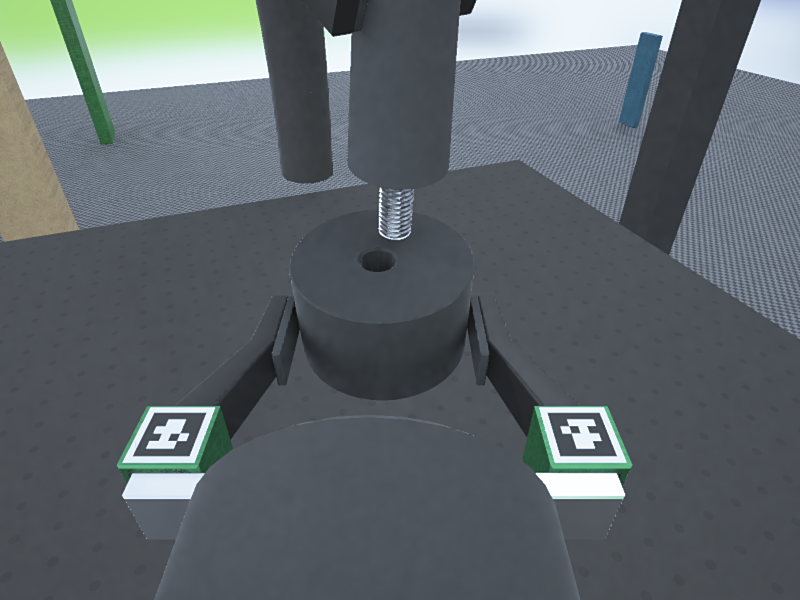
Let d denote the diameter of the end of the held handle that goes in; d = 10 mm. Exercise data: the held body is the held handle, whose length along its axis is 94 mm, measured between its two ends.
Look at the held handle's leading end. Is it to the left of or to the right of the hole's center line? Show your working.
Tip at [394, 231], hole at [377, 259]
Gap along the axis ≈ 4.2 mm
Pushed straight in, it lands at [394, 242]
Its miss has a component of 17.4 px to the right
Scale that way ≈ 3.31 px/mm
Offset = 17.4 / 3.31 = 5.3 mm
Final answer: Right
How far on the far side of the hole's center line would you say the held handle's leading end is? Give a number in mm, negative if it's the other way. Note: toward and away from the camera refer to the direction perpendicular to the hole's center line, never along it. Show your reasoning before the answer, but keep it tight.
Tip at [394, 231], hole at [377, 259]
Gap along the axis ≈ 4.2 mm
Pushed straight in, it lands at [394, 242]
Its miss has a component of 16.0 px further from the camera
Scale that way ≈ 1.98 px/mm
Offset = 16.0 / 1.98 = 8.1 mm
Final answer: 8.1
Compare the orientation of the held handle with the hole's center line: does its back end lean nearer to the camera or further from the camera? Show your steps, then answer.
If it were straight, the held handle would be seen about 56° from end-on
It's seen about 54° from end-on
Its back end leans 56 - 54 = 2° nearer to the camera, so its tip points further from the camera
Final answer: Nearer
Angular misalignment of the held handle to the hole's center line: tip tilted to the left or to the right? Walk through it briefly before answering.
Tip at [394, 231]
50 mm back along its center line: [403, 58]
If it were straight, that would be at [393, 56]
The difference has a component of 10.0 px to the right
At about 4.22 px/mm, that's 10.0 / 4.22 = 2.4 mm
Its back end leans asin(2.4 / 50) = 3° that way, so its tip points to the left
Final answer: Left
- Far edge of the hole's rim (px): [377, 248]
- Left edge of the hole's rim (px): [360, 259]
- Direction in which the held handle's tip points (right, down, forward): [-0.05, 0.72, 0.69]
